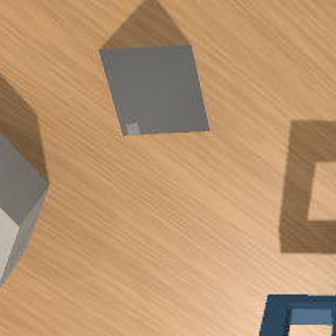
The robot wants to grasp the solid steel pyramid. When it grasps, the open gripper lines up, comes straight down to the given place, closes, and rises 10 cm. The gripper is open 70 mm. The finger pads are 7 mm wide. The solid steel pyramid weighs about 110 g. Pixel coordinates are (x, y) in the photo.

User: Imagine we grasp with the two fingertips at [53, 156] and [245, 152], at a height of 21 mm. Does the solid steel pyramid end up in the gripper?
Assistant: No
